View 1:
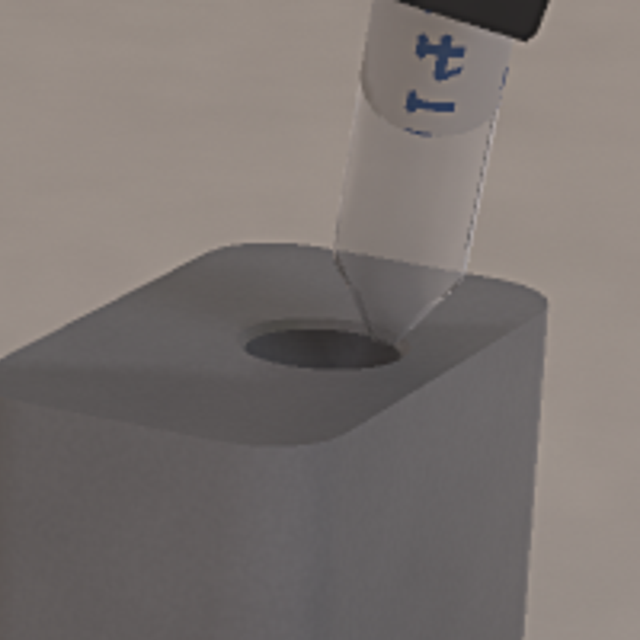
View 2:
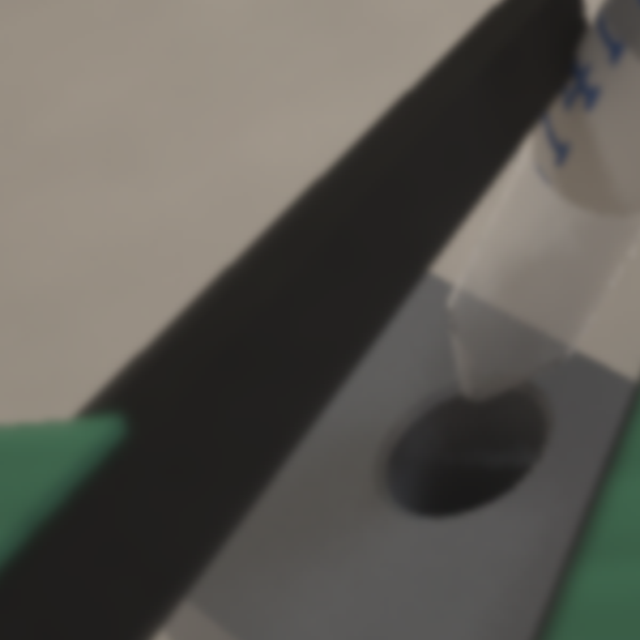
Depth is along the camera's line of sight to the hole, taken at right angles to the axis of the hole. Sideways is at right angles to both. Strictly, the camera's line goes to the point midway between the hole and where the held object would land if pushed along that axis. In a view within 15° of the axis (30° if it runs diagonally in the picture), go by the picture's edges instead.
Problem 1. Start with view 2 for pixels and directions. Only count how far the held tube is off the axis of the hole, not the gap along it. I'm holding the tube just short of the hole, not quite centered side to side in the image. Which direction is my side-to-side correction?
Leftward.
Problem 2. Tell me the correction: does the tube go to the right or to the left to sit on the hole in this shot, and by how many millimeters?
To the left, 3.2 millimeters
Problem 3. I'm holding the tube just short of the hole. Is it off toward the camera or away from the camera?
It's off away from the camera.
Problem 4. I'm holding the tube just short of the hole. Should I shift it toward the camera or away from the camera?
I should shift it toward the camera.
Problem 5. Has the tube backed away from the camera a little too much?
Yes
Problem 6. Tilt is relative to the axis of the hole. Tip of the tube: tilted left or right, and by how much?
Left by 27.3°
